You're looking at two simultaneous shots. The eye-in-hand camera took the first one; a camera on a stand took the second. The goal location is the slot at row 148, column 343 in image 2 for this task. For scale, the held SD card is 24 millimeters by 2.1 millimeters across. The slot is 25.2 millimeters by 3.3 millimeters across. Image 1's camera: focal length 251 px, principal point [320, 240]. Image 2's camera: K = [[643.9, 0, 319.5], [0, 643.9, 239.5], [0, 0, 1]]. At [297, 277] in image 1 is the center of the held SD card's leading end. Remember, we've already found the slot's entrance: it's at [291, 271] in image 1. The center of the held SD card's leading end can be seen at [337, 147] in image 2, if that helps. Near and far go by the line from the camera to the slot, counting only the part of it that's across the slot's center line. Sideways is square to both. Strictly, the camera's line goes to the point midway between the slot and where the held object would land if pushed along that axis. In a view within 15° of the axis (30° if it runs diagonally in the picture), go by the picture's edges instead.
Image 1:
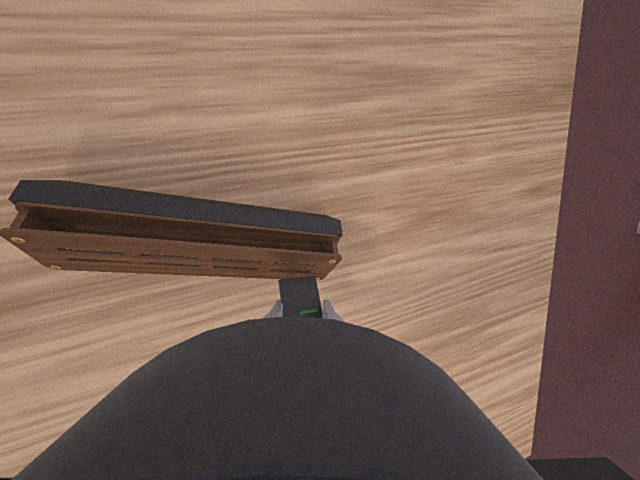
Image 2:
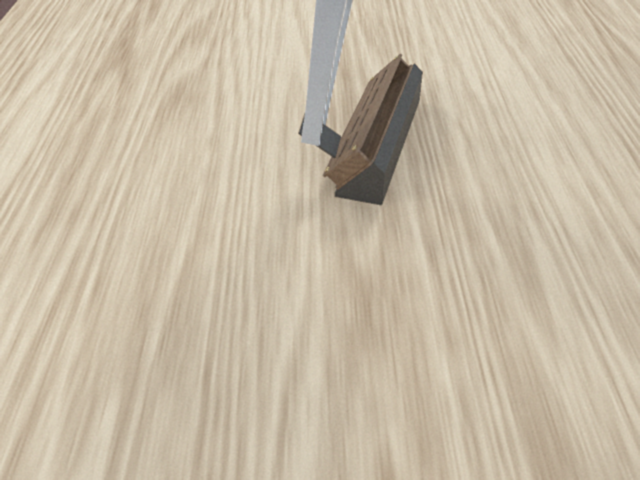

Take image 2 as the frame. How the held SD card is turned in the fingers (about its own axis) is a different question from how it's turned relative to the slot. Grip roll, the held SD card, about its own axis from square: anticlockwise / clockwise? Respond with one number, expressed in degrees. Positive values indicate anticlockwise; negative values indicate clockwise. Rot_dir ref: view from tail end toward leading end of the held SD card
-17

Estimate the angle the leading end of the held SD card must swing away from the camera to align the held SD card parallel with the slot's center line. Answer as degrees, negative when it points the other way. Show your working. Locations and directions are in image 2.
If it were straight, the held SD card would be seen about 78° from end-on
It's seen about 74° from end-on
Its tail end leans 78 - 74 = 4° nearer to the camera, so its leading end points further from the camera
=> -4

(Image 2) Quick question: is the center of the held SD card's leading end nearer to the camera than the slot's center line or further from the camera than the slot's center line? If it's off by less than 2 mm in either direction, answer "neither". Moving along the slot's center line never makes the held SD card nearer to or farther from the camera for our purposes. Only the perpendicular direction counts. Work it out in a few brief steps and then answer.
Image 2: leading end at [337, 147], slot at [343, 148]
Image 1: leading end at [297, 277], slot at [291, 271]
Let g be the gap along the axis, d the offset away from image 2's camera, and s the offset downward in image 2
s ≈ 2.1 mm
In image 2 it looks 3.3 mm out along the axis: 0.98 g + 0.22 d = 3.3
In image 1 it looks 3.7 mm across the axis (right is positive): -0.93 d + 0.36 s = 3.7
Solving: g = 4.1 mm, d = -3.2 mm
=> Nearer

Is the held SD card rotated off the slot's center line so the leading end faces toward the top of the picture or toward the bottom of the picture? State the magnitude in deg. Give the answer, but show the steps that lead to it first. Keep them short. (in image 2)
Leading end at [337, 147]
30 mm back along its center line: [304, 123]
If it were straight, that would be at [307, 118]
The difference has a component of 6.2 px toward the bottom of the picture
At about 1.43 px/mm, that's 6.2 / 1.43 = 4.3 mm
Its tail end leans asin(4.3 / 30) = 8° that way, so its leading end points toward the top of the picture
=> 8° up

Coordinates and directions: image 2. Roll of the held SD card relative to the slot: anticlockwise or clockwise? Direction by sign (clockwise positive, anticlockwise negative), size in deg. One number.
0

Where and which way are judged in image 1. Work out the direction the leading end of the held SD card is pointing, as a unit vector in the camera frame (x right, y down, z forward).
[-0.19, -0.91, 0.37]

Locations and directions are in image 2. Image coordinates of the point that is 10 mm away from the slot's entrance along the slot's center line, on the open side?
[333, 138]

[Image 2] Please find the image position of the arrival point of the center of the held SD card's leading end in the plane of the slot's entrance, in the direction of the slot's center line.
[342, 151]

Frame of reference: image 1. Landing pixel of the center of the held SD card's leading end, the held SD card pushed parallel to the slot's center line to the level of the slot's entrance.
[296, 271]

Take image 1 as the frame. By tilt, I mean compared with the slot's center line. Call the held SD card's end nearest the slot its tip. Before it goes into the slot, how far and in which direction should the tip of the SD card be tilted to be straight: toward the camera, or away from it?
6° away from the camera

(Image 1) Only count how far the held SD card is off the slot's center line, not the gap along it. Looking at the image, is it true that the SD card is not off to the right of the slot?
No

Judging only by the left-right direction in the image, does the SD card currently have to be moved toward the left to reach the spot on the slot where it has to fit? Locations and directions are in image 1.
Yes
